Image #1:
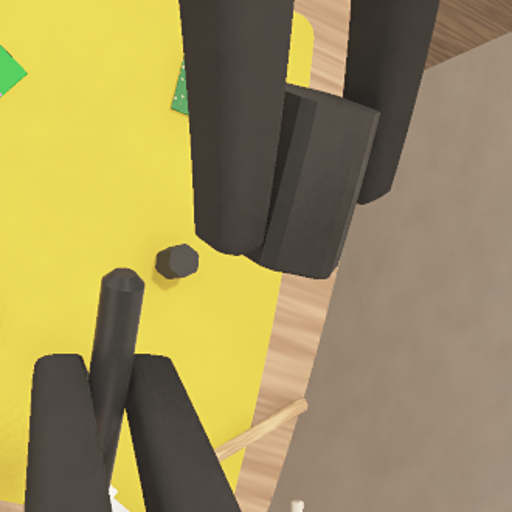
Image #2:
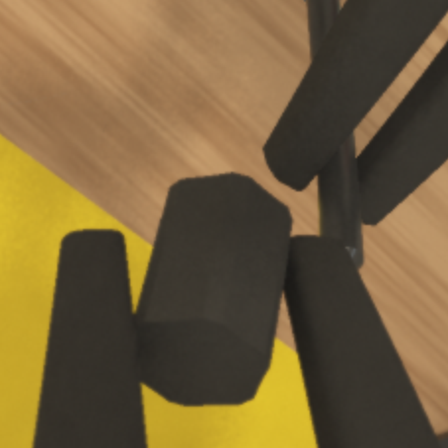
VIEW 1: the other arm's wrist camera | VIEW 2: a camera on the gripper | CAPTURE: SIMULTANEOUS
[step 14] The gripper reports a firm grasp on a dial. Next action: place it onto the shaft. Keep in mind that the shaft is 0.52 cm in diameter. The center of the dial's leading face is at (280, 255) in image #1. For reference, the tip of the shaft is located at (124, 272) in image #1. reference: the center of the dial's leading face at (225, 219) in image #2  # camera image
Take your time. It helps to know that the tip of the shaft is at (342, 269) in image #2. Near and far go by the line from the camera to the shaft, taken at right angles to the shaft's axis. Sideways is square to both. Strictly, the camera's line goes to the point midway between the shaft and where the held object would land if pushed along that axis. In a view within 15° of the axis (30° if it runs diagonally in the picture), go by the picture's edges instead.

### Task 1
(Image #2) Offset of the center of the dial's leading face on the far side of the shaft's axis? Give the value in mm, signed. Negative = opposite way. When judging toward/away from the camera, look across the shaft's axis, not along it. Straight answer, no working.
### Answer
-13.0
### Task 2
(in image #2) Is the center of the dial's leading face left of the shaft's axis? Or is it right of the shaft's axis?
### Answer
Left
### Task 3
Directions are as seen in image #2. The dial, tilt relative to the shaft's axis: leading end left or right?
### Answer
Right
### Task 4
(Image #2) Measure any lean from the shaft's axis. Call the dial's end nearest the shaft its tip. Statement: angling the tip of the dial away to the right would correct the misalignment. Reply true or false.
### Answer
false
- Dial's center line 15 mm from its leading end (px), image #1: (314, 129)
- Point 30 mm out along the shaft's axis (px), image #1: (153, 8)
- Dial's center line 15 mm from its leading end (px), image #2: (201, 333)
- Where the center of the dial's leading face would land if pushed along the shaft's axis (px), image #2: (226, 192)
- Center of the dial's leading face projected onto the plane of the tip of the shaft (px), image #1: (274, 284)
